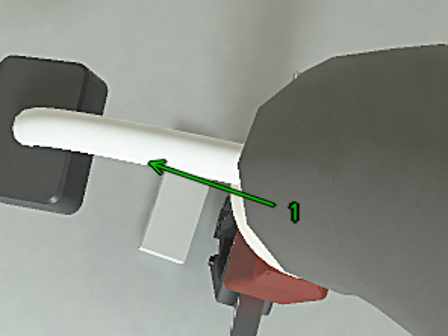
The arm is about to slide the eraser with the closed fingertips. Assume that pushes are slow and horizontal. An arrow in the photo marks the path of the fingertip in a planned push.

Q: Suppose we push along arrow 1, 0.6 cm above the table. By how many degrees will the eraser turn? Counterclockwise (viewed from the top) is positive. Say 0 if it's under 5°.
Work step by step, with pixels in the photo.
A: The push goes from [273, 205] to [151, 163].
In the photo, it goes mostly left.
The center of mass is at [178, 202].
The push's line passes above the center of mass.
Pushing left, above the center of mass, turns it counterclockwise.
Answer: 61
